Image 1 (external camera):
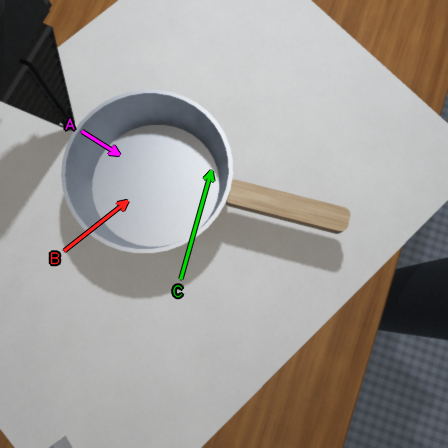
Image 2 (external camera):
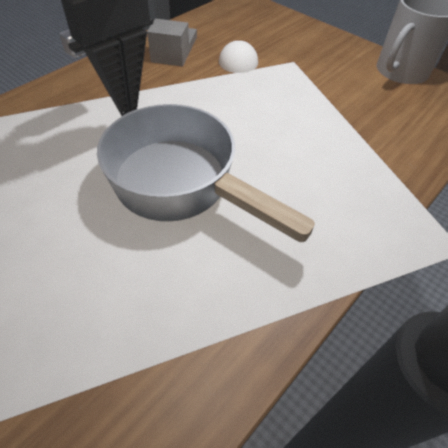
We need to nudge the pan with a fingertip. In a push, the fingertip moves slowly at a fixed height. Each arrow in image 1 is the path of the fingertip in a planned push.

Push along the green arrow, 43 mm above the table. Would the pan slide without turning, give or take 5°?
No
